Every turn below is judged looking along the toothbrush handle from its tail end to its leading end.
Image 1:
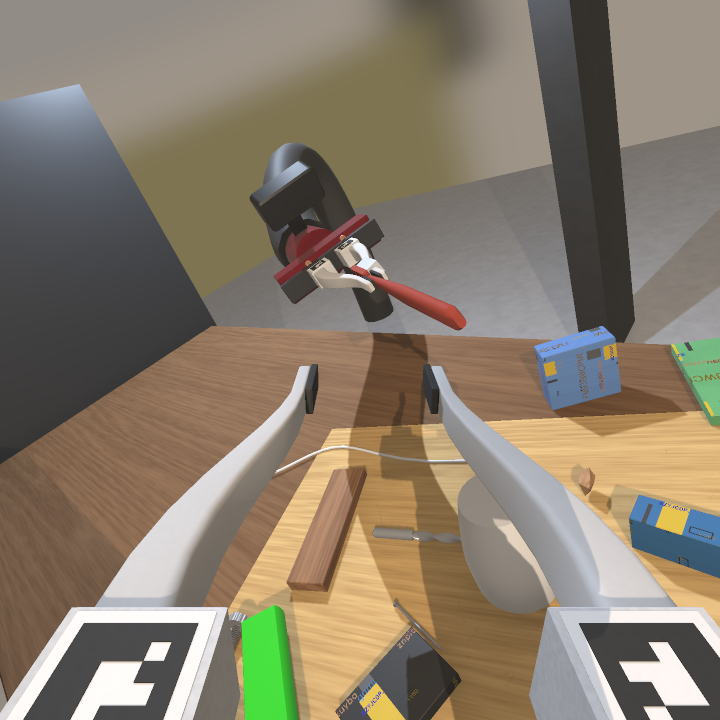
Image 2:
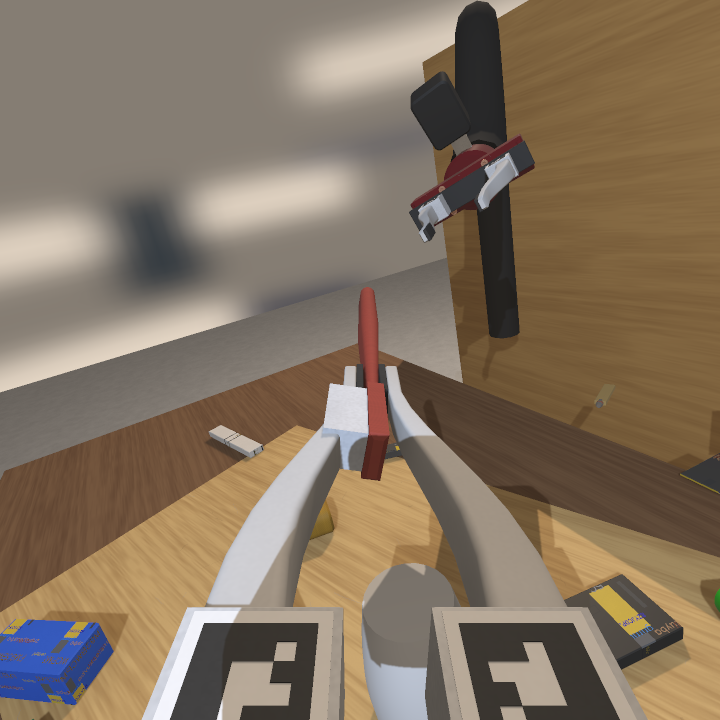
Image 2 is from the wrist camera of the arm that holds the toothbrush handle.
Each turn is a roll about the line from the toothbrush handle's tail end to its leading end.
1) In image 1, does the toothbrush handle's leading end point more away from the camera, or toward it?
toward

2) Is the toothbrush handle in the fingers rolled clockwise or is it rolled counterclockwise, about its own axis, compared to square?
clockwise
